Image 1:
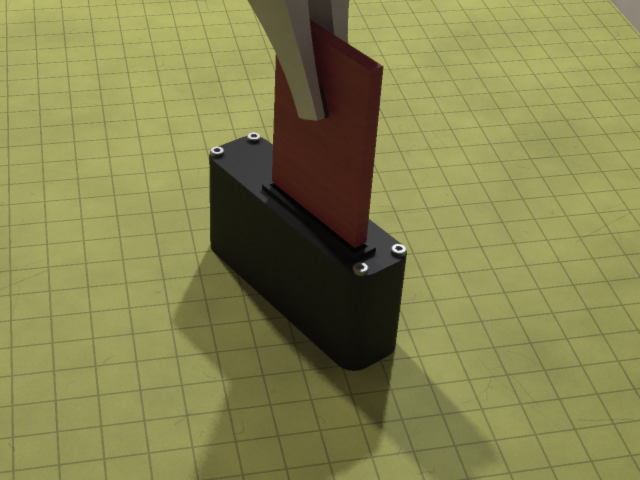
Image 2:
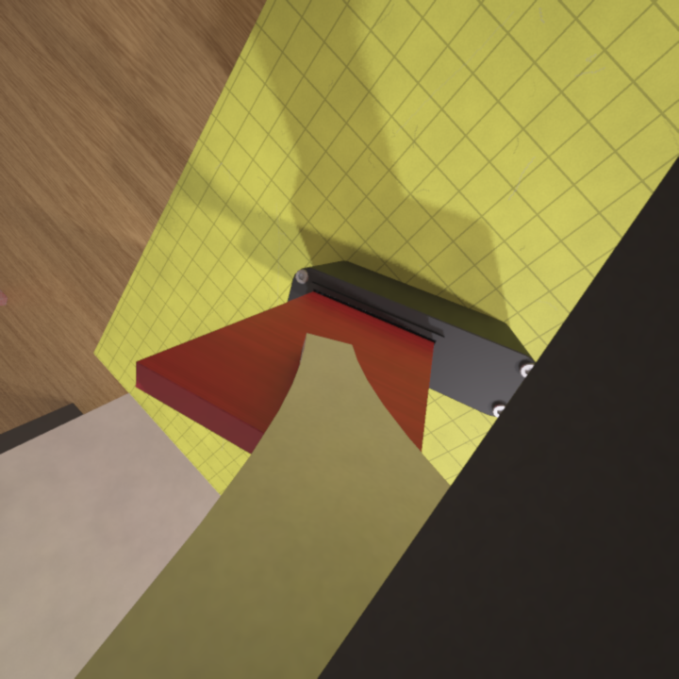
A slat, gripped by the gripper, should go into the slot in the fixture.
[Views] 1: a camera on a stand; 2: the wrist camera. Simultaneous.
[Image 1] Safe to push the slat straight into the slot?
Yes. It's lined up and straight, so guide it straight in.
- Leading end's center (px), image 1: (317, 211)
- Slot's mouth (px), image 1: (317, 214)
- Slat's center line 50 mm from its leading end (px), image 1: (323, 119)
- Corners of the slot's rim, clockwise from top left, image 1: (269, 184), (283, 179), (367, 246), (354, 252)
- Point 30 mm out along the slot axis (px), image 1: (320, 161)
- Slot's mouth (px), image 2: (369, 321)
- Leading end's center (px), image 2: (368, 322)
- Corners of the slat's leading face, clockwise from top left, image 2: (313, 291), (434, 343), (427, 355), (309, 304)
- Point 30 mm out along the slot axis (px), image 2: (350, 340)
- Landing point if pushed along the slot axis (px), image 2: (369, 321)
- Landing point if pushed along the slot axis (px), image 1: (317, 214)
